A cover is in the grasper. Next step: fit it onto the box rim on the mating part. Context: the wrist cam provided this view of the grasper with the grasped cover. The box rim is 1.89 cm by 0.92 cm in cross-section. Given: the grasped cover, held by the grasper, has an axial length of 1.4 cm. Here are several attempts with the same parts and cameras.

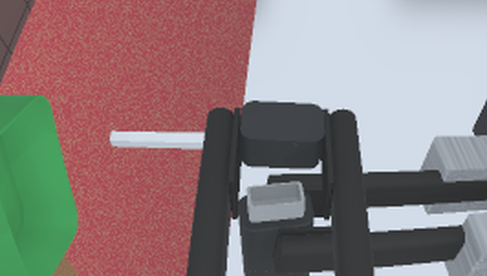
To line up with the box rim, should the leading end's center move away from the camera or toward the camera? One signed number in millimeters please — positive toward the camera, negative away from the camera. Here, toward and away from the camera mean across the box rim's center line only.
-1.9
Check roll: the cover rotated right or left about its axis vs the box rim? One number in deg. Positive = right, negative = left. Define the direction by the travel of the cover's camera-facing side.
-8
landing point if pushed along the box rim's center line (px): (279, 198)
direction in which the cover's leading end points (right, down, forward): [-0.09, 0.66, 0.75]

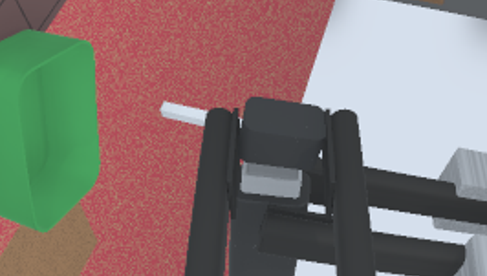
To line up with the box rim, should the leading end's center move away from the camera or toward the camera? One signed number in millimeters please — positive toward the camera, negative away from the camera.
-1.8
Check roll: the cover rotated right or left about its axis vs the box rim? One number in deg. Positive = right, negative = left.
4
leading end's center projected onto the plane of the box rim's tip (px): (274, 172)
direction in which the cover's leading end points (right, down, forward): [-0.23, 0.72, 0.66]

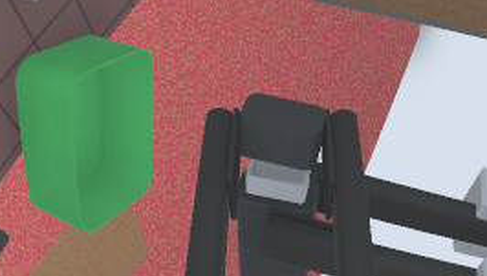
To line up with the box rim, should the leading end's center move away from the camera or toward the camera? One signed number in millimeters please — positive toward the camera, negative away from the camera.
0.0
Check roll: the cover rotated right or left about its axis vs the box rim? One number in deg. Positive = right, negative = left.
0
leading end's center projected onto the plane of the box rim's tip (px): (278, 170)
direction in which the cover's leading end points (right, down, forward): [-0.12, 0.81, 0.57]

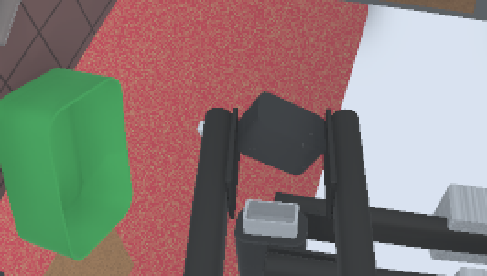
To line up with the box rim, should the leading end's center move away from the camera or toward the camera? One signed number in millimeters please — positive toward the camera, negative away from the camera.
-2.9
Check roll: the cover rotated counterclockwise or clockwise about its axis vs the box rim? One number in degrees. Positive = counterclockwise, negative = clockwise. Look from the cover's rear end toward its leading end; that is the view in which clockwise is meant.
5
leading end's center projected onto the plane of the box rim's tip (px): (270, 218)
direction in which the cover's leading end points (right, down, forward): [-0.56, 0.61, 0.56]

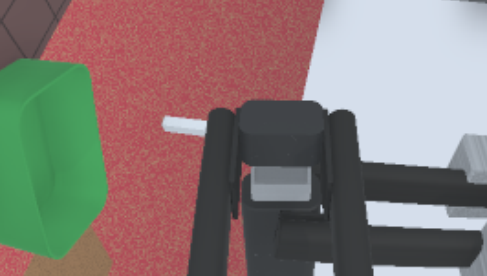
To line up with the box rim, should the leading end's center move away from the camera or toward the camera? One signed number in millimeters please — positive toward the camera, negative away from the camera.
0.0
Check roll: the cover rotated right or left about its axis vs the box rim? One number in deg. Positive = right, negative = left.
0
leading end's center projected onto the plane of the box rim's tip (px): (281, 173)
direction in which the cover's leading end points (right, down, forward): [-0.04, 0.74, 0.67]

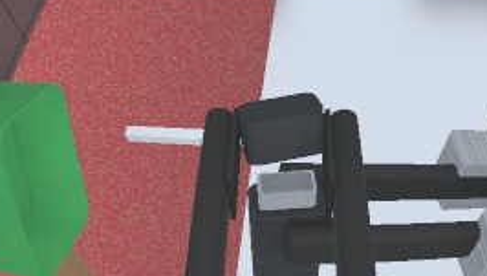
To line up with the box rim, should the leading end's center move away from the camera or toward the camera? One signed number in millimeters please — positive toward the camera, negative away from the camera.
-3.4
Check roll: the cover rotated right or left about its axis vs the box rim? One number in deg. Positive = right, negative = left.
8
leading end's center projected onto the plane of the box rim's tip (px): (283, 190)
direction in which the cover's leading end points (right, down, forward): [0.07, 0.90, 0.42]

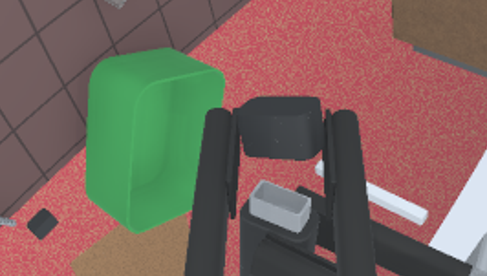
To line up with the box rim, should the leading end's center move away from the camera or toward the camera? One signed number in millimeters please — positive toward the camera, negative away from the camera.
-2.4
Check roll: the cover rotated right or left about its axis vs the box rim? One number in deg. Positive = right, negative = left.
0
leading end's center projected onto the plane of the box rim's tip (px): (281, 203)
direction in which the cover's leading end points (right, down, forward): [0.16, 0.92, 0.35]

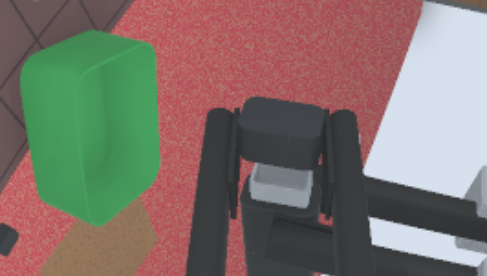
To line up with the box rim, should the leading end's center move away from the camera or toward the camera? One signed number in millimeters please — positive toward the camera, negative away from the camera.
0.0
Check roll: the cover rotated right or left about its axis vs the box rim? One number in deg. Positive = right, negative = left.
0
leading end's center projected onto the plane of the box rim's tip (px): (281, 176)
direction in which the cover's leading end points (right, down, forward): [-0.04, 0.74, 0.67]
